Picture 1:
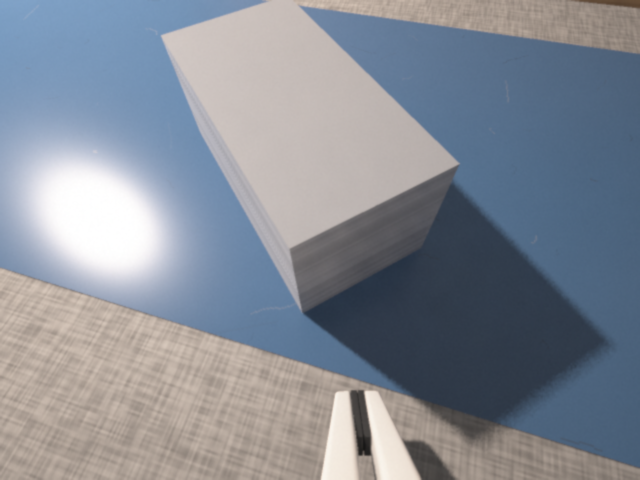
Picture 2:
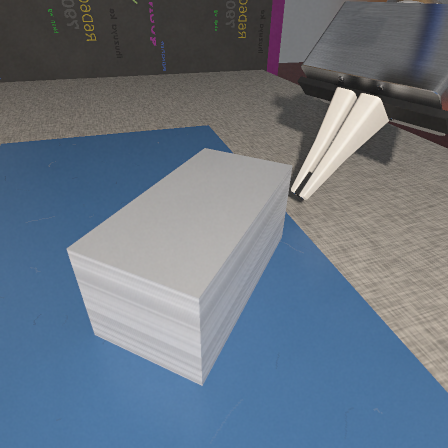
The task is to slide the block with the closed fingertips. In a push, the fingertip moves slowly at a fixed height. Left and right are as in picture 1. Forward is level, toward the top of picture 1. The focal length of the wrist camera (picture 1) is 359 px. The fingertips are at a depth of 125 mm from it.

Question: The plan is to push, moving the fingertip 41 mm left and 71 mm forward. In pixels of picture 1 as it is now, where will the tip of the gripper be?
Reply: (257, 226)

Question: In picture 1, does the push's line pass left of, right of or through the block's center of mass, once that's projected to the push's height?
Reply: Left of it

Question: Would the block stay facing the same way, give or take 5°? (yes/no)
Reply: no

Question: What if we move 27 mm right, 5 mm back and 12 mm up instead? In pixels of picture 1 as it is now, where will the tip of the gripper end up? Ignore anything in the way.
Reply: (446, 409)

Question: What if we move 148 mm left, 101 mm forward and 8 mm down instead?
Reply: (58, 188)

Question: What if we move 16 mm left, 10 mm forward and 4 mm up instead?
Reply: (311, 367)
